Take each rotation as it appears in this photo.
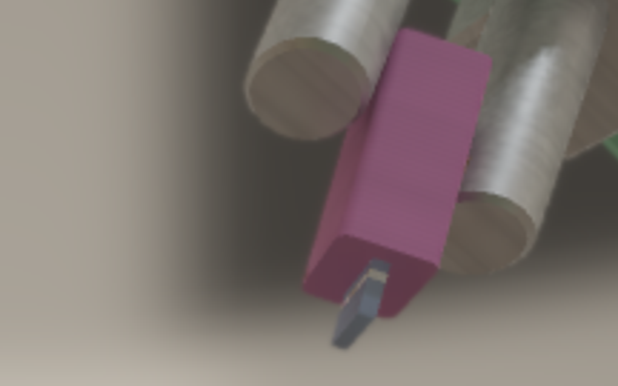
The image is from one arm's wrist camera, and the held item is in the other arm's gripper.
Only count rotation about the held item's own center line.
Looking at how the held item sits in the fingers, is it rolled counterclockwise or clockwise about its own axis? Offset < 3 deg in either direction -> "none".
counterclockwise

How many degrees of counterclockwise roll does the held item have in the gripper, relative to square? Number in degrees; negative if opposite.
+22
